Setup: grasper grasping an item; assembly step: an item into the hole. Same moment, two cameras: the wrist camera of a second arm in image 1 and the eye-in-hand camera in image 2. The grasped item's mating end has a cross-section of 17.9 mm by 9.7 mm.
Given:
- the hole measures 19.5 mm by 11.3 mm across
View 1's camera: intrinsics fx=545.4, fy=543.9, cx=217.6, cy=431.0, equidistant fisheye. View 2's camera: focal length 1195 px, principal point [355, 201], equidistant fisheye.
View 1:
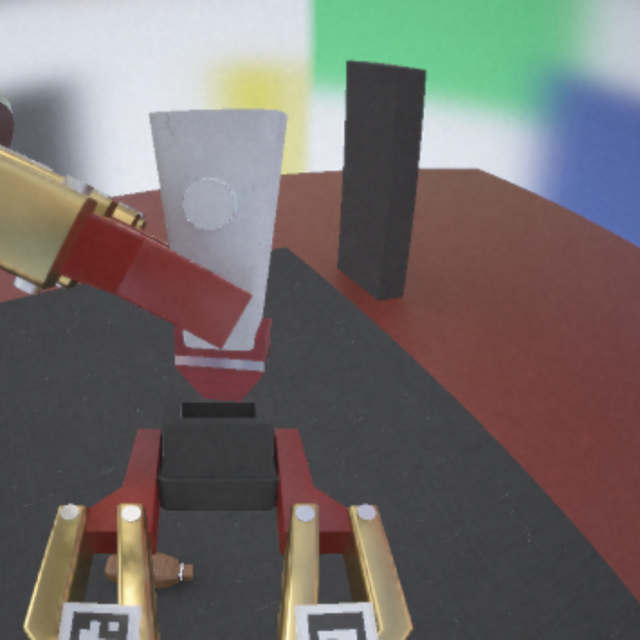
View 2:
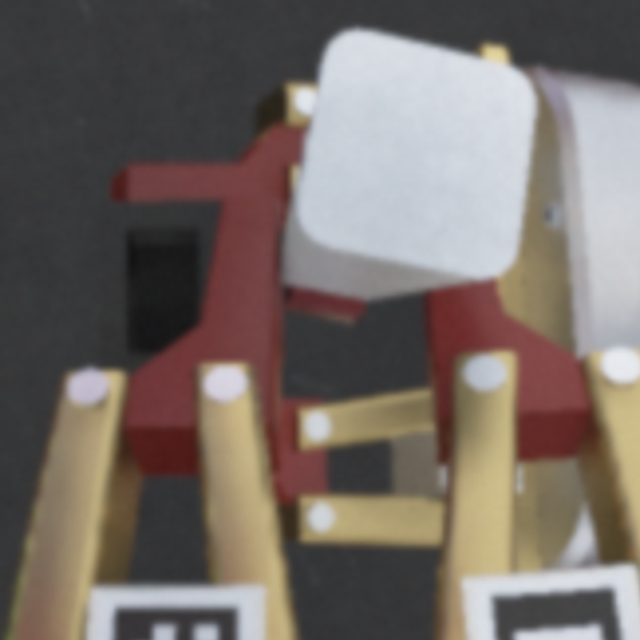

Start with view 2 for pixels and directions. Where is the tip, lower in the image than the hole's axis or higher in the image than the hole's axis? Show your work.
Tip at [316, 262], hole at [162, 289]
Gap along the axis ≈ 11.7 mm
Pushed straight in, it lands at [314, 277]
Its miss has a component of 14.1 px toward the top of the picture
Scale that way ≈ 6.45 px/mm
Offset = 14.1 / 6.45 = 2.2 mm
Answer: Higher

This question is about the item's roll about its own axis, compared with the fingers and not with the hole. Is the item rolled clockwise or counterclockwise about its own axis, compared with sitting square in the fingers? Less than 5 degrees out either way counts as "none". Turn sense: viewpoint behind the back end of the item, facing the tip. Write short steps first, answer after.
Across its tip, its midline runs from [302, 259] to [330, 265]
Square in the fingers, that would run from [302, 262] to [331, 262]
So it's rolled about 12° clockwise
Answer: Clockwise

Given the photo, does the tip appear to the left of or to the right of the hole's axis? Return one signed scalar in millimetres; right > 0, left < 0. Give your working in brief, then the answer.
Tip at [316, 262], hole at [162, 289]
Gap along the axis ≈ 11.7 mm
Pushed straight in, it lands at [314, 277]
Its miss has a component of 151.5 px right
Scale that way ≈ 6.55 px/mm
Offset = 151.5 / 6.55 = 23.1 mm
Answer: 23.1

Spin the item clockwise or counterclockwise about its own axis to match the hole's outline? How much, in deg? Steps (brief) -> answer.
Across its tip, its midline runs from [302, 259] to [330, 265]
Matched to the hole, that would run from [302, 262] to [331, 262]
So it's rolled about 12° clockwise
Answer: Counterclockwise, 12 degrees

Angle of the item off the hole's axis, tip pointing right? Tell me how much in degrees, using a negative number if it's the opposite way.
-9

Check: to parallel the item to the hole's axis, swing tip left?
No

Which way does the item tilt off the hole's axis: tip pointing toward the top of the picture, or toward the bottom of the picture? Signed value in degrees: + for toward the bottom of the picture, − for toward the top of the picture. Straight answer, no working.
0
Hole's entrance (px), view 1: [218, 409]
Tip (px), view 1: [223, 395]
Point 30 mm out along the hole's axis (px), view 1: [218, 294]
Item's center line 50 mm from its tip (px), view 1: [222, 152]
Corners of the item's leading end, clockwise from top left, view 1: [208, 389], [243, 392], [240, 401], [203, 398]
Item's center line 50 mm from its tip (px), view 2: [402, 172]
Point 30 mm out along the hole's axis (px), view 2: [140, 249]
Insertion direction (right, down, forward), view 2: [-0.06, 0.24, 0.97]
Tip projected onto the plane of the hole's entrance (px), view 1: [223, 445]

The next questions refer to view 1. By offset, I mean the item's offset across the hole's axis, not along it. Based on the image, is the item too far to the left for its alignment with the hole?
No
